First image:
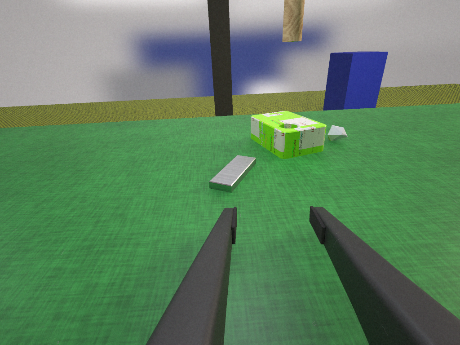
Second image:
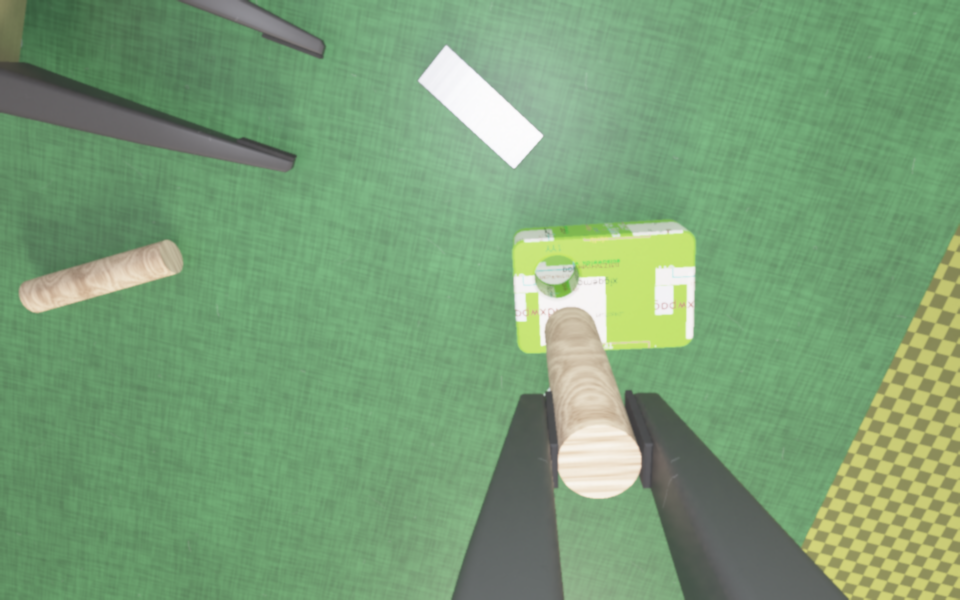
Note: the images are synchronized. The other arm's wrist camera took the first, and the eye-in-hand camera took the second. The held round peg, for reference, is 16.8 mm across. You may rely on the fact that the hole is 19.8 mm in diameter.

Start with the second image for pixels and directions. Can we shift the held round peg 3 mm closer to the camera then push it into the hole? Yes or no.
No. That move goes the wrong way. Move the held round peg 3 mm farther from the camera. Then guide it straight in.
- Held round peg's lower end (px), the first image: (291, 41)
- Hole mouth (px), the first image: (288, 125)
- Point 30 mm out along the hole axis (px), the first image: (290, 95)
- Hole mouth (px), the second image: (557, 277)
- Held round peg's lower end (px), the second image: (570, 331)
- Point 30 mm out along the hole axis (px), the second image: (561, 297)
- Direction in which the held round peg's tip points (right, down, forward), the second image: [0.07, -0.30, 0.95]
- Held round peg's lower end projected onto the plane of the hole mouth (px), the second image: (557, 271)
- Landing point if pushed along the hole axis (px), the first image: (286, 125)
